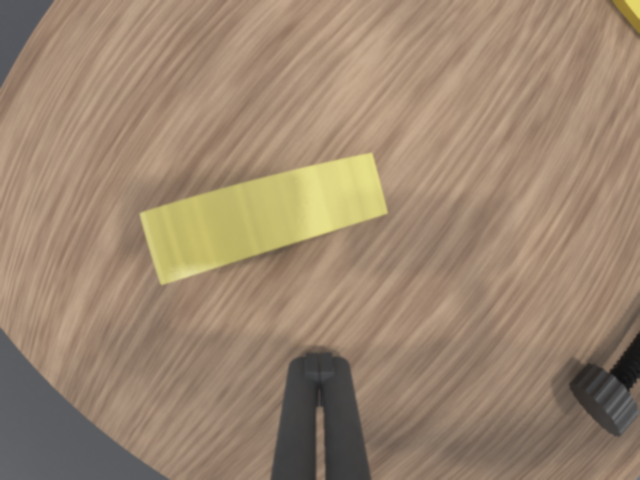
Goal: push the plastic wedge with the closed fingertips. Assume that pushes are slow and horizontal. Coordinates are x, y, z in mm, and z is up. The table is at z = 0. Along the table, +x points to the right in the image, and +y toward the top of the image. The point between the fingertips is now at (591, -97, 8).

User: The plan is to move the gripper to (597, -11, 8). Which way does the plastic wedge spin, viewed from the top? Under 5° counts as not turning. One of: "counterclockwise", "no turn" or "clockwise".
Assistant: counterclockwise

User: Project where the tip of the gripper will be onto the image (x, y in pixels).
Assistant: (334, 151)

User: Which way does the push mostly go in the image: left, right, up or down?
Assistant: up

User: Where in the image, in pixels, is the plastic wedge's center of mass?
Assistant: (246, 219)

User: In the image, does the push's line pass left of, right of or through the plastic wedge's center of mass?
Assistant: Right of it

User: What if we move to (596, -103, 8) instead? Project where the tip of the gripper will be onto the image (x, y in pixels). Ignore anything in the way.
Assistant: (329, 380)

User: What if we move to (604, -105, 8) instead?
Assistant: (348, 384)
